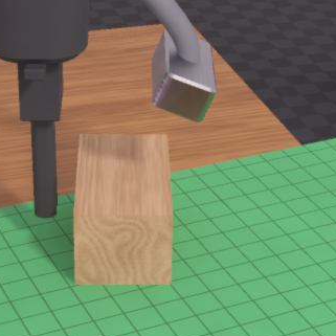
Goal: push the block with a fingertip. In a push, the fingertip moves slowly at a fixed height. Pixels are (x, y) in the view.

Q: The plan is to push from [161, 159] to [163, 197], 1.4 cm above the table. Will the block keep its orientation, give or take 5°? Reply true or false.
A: false
